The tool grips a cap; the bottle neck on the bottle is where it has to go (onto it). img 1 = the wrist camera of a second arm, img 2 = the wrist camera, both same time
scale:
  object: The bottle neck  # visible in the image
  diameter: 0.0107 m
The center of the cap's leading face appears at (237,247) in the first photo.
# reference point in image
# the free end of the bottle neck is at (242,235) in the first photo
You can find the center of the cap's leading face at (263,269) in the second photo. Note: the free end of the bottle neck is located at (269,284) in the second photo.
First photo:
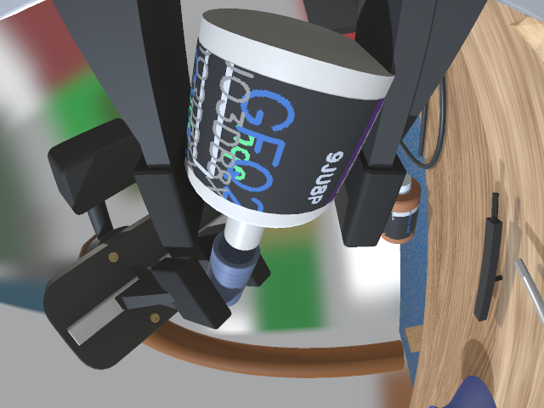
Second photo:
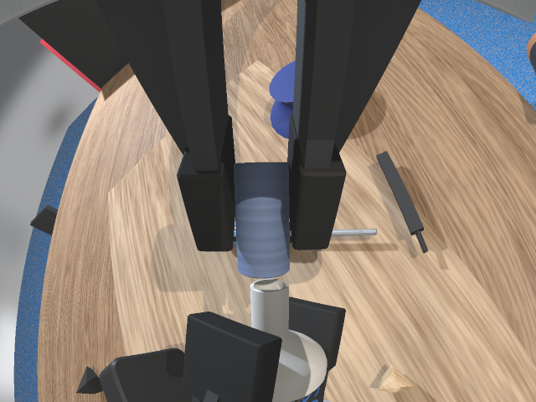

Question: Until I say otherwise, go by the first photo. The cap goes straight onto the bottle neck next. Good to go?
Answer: No. Swing the cap's tail end 2° right, pivoting on its leading end. Move the cap 0.6 mm right and 1.4 mm away from the camera. Then guide it straight on.
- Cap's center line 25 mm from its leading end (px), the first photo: (224,285)
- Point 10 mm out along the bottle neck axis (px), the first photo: (237,254)
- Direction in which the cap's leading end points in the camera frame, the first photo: [0.27, -0.68, -0.68]
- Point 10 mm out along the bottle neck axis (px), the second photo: (269,250)
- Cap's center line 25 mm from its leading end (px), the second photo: (261,176)
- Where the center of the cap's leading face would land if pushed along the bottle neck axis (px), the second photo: (264,284)
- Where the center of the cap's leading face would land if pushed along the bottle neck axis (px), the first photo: (239,238)
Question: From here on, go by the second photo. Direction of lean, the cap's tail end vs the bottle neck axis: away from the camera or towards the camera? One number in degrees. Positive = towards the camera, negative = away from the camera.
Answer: 2
